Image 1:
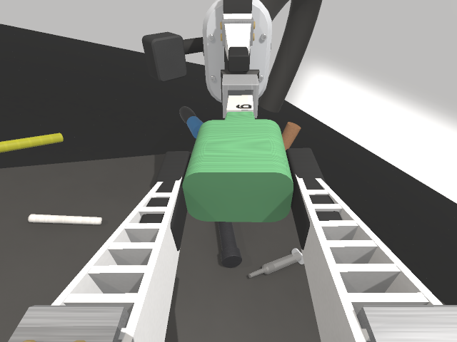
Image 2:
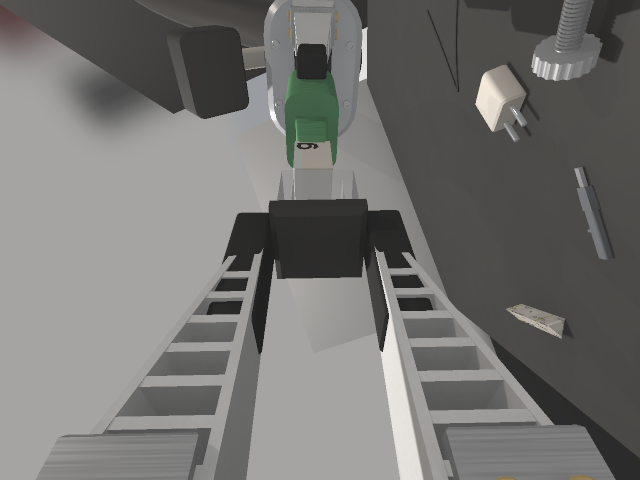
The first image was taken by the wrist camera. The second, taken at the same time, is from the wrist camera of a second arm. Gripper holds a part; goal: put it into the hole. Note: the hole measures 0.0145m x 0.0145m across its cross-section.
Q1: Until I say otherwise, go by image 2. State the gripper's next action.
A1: Swing the part's tail end 2 deg to the far side, pivoting on its tip. Move the part 2 mm right. Then slide it straight in.
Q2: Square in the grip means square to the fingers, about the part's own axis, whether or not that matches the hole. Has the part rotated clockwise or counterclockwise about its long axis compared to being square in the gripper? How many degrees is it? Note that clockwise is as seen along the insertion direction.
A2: 0 deg
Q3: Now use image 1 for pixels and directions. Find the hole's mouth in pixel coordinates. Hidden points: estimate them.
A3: [240, 102]
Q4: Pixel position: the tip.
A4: [240, 106]
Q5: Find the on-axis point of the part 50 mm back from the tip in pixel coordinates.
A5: [238, 157]
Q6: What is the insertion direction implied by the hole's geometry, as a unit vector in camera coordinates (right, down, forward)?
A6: [0.02, -0.62, 0.78]
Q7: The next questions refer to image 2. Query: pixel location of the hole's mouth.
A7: [318, 199]
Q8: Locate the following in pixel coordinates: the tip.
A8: [313, 184]
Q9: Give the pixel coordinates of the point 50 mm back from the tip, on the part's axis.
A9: [311, 124]
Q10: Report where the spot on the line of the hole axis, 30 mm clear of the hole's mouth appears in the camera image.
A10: [317, 157]
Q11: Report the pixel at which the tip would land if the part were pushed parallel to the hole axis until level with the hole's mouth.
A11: [313, 199]
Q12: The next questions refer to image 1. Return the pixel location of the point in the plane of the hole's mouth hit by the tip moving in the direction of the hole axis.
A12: [240, 99]
